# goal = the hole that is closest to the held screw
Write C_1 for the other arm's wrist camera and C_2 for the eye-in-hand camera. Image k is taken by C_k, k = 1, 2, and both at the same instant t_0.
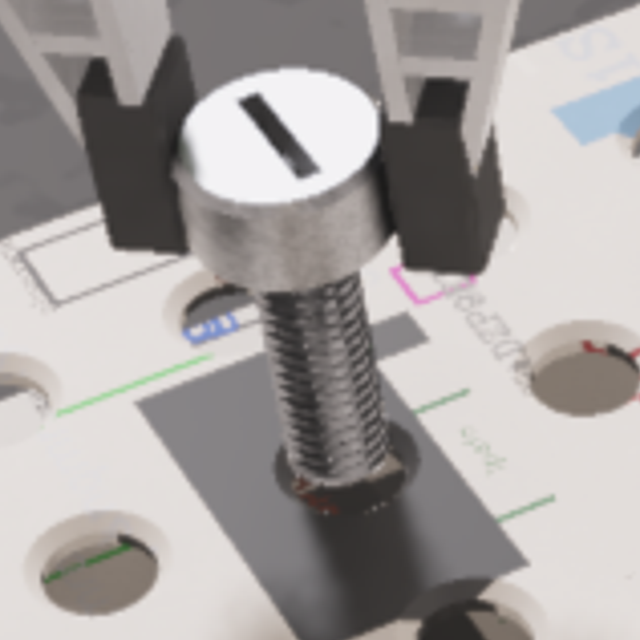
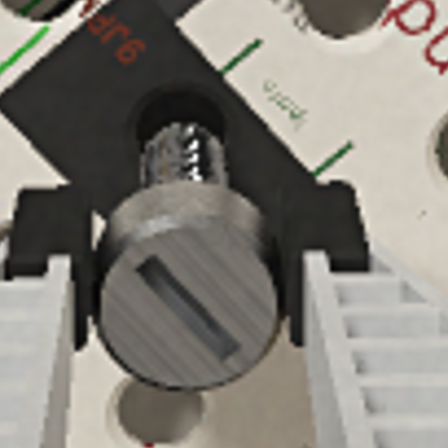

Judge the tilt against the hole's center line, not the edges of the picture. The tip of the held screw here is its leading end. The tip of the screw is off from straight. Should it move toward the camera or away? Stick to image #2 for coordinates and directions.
away

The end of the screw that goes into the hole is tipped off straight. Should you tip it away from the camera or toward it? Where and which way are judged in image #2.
away

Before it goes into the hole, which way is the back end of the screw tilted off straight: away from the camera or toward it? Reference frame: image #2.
The back end is tilted 1.8° away from the camera.

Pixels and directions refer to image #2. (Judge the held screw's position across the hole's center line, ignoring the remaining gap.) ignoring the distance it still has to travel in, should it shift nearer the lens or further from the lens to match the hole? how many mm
nearer the lens, 1 mm

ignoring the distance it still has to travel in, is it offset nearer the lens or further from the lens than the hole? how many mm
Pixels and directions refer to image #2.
further from the lens, 1 mm

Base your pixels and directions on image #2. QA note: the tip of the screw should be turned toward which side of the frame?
Left
